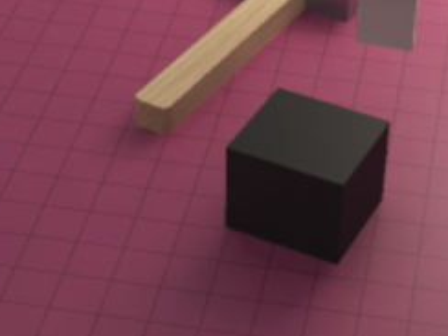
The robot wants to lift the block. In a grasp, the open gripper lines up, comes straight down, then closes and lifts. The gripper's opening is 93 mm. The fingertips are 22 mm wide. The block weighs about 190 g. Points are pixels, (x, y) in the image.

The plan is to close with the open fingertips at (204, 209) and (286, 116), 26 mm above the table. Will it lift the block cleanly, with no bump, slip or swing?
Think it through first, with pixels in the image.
Way in: clear.
The fingers overlap it by 27 mm from their tips.
Width at the pads: 60 mm
Once gripped, the pads press on it head-on.
Weight: about 190 g
Center of mass: (307, 174), 30 mm horizontally from the middle of where it's gripped
The pads can hold that.
Answer: Yes
